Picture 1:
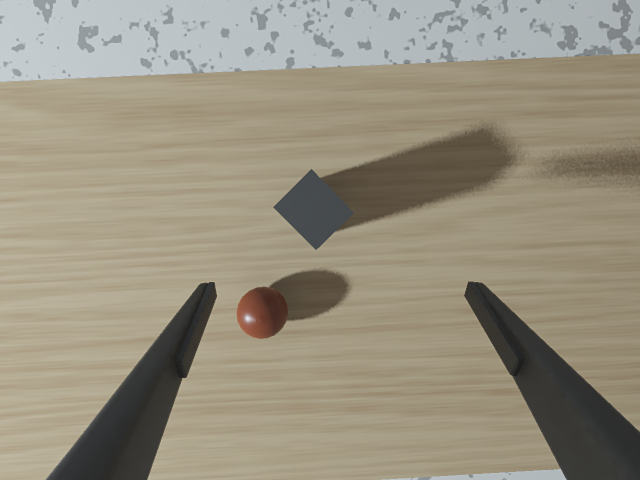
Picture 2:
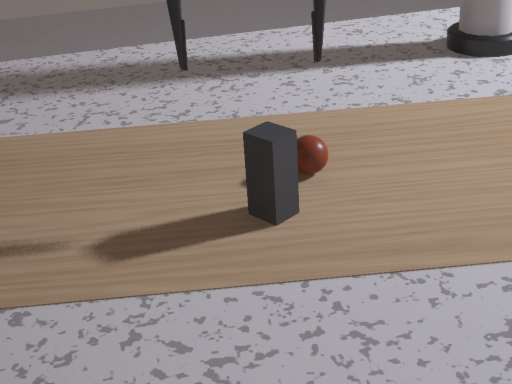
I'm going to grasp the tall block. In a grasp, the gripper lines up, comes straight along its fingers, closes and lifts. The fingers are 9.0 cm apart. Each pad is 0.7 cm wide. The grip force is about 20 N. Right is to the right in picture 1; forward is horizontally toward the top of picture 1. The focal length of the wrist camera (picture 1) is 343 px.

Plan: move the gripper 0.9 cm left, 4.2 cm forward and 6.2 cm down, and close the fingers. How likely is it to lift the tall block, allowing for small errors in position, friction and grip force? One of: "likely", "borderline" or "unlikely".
borderline

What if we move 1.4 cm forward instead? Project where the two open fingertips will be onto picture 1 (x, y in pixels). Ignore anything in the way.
(215, 248) and (467, 248)

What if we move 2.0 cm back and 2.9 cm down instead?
(235, 318) and (435, 317)

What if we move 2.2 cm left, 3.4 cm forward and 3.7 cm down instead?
(189, 196) and (386, 197)

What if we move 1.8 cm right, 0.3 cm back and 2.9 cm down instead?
(275, 279) and (475, 278)
